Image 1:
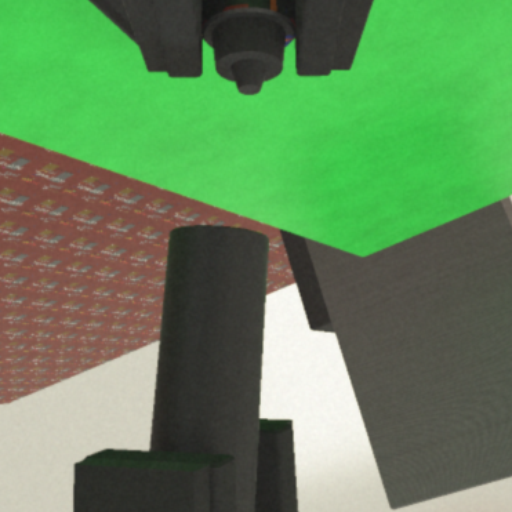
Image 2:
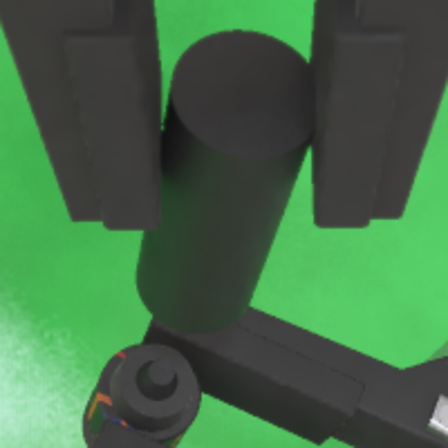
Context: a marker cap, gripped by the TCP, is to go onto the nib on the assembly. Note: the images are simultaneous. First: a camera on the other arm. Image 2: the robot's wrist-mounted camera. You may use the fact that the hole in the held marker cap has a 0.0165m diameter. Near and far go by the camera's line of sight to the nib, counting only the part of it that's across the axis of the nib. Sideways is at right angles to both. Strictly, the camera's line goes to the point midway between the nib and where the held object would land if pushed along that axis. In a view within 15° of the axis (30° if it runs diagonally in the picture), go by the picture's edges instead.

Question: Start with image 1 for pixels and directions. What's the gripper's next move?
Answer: Swing the marker cap's tail end 4° to the right and 6° nearer to the camera, pivoting on its leading end. Shift the marker cap 6 mm to the right and 2 mm nearer to the camera. Then push it straight on.
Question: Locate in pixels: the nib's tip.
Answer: [249, 90]
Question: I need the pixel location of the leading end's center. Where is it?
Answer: [219, 235]
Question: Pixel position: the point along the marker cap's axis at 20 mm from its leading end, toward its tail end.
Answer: [211, 344]
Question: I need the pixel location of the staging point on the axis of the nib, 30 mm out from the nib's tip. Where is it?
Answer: [250, 234]
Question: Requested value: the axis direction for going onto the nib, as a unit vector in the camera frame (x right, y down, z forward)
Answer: [-0.01, -0.92, 0.39]
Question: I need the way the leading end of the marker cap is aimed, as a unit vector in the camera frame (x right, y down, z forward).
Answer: [0.06, -0.95, 0.30]
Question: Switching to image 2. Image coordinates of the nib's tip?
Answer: [161, 372]
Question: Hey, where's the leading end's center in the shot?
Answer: [195, 280]
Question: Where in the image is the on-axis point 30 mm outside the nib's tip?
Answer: [192, 316]
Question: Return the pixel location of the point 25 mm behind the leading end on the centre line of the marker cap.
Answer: [217, 200]
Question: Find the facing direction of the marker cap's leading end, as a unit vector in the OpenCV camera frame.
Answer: [-0.16, 0.40, 0.90]
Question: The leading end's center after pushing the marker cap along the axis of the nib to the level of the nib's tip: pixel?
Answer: [164, 339]
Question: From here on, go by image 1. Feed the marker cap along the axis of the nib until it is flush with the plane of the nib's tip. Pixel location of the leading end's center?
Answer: [220, 95]
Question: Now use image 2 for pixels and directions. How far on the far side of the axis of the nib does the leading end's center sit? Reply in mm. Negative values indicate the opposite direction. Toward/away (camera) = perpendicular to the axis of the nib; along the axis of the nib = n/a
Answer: 6
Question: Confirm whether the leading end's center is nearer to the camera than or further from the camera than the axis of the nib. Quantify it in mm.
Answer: 6 mm further
